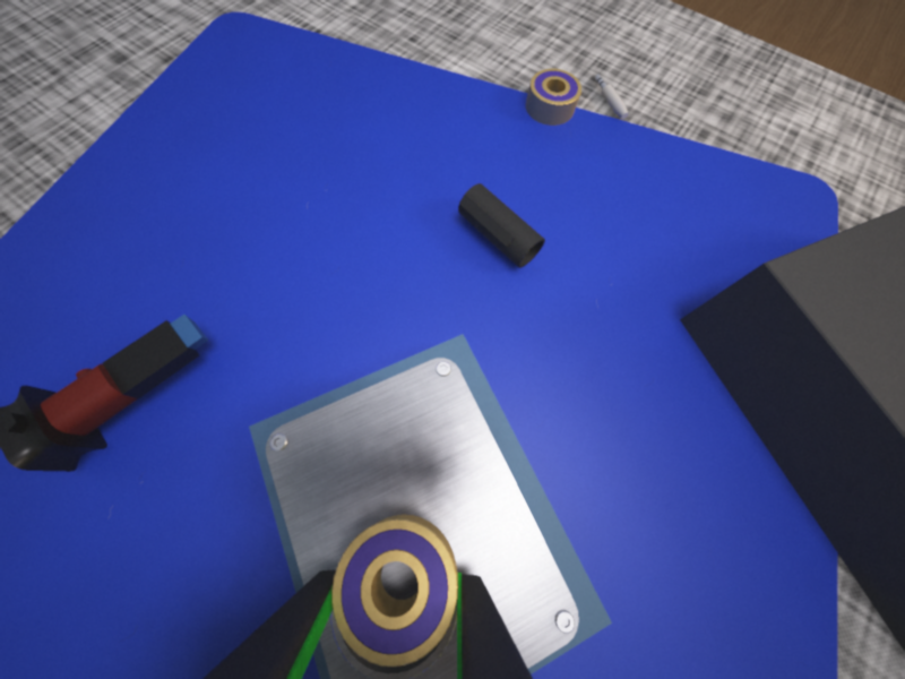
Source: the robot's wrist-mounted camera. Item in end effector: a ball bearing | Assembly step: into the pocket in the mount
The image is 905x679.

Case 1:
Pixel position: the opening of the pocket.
(394, 602)
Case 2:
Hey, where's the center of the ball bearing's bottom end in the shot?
(402, 575)
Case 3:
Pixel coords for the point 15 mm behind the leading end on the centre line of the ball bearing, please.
(394, 588)
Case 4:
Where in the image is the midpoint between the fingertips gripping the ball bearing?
(400, 578)
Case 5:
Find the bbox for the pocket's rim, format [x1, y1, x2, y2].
[337, 539, 451, 673]
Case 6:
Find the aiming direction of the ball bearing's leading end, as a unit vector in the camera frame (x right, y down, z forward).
[0.00, 0.35, 0.94]
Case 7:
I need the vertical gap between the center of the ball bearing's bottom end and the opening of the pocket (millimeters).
1 mm
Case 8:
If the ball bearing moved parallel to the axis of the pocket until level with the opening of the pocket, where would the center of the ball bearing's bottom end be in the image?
(402, 574)
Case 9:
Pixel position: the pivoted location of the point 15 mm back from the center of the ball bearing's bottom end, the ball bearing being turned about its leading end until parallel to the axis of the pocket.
(396, 588)
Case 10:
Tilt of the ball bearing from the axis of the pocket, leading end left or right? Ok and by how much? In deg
Right, 2°
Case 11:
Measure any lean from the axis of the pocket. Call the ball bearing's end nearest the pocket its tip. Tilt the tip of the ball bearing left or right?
Left
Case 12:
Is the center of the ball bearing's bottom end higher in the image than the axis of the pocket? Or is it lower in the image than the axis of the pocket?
Higher
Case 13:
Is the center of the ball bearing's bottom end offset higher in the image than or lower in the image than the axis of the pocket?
Higher
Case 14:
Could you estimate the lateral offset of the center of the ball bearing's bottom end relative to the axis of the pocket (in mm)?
7 mm
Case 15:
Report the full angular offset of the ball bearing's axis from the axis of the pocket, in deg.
2°
